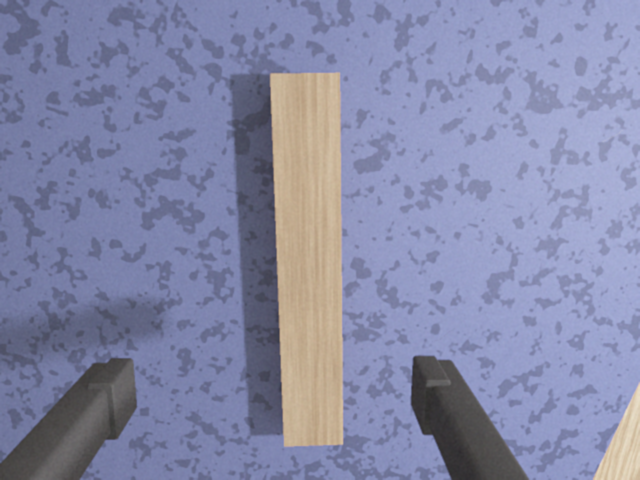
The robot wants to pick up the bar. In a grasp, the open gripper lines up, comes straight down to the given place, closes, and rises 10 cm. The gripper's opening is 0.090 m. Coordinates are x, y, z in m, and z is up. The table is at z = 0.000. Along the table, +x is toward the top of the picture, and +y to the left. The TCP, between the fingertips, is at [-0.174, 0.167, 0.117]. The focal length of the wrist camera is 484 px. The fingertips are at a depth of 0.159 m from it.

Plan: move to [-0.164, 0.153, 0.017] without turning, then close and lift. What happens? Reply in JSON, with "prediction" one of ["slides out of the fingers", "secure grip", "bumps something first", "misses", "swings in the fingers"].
{"prediction": "secure grip"}

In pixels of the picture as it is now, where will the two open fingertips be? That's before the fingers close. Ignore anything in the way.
[227, 270] and [398, 270]

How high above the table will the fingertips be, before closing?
0.017 m
